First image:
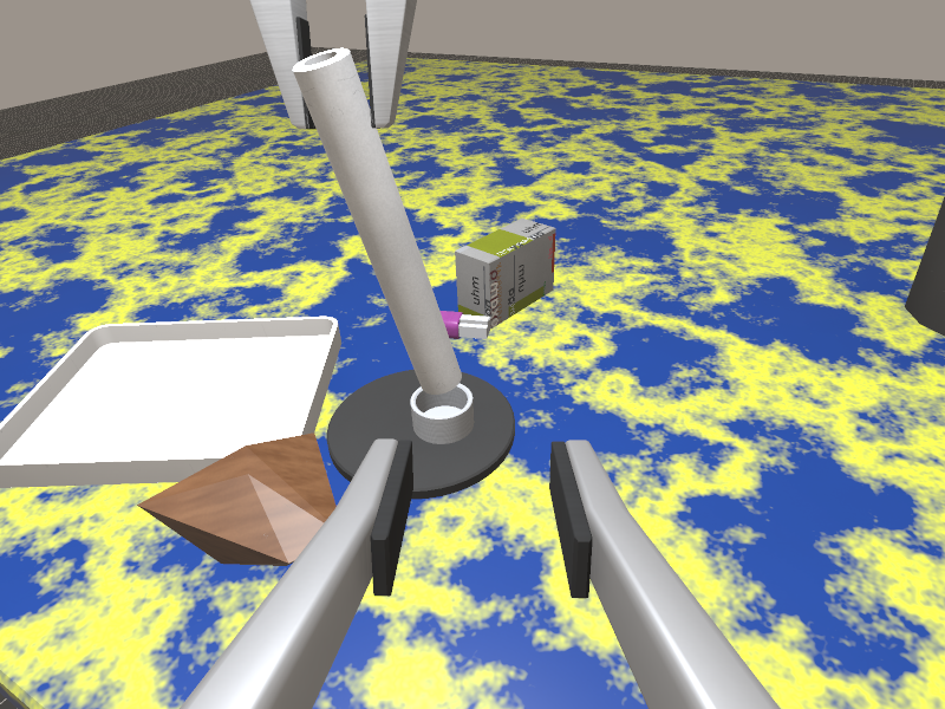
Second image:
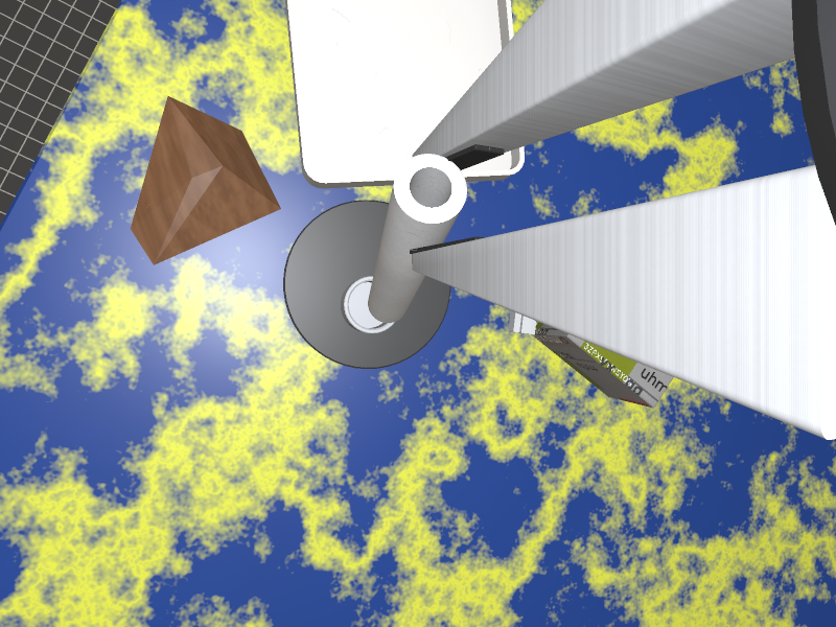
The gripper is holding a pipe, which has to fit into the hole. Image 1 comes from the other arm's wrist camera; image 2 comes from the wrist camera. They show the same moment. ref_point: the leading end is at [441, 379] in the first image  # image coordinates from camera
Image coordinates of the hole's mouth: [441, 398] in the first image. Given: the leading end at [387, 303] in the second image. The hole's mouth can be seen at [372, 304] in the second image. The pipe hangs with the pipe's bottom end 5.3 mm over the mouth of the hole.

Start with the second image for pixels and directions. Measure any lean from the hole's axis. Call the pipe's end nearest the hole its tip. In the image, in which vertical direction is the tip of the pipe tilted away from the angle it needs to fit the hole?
Down
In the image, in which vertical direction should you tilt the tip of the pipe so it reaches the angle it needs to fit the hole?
Up
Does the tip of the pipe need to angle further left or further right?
Further left
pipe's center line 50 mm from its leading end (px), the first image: [404, 281]
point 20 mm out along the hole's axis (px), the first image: [438, 358]
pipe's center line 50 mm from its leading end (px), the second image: [398, 274]
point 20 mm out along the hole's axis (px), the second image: [380, 304]
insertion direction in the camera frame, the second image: [-0.24, 0.00, 0.97]
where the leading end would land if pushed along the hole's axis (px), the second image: [385, 303]
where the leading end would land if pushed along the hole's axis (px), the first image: [442, 389]
